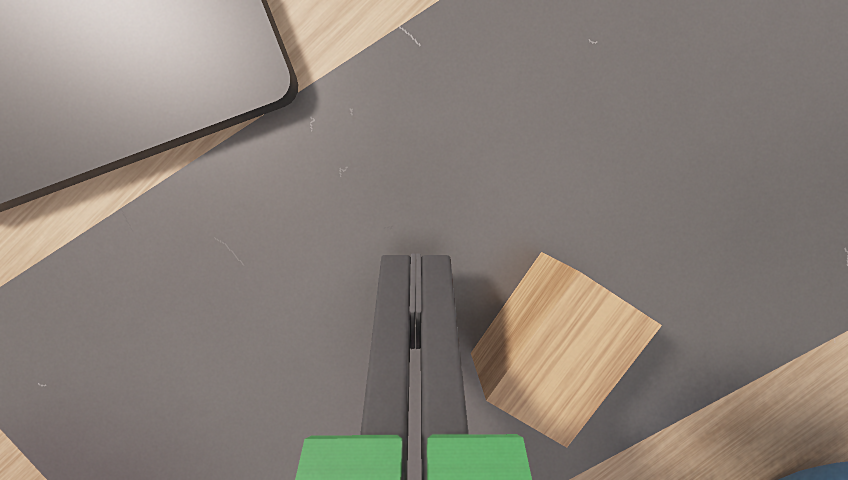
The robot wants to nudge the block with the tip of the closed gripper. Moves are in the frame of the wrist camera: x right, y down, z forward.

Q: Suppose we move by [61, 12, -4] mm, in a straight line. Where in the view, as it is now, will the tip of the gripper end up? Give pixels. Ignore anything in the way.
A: [572, 306]

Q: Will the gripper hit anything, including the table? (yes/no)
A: yes

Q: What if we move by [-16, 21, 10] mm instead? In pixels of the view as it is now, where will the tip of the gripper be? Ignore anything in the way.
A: [378, 319]
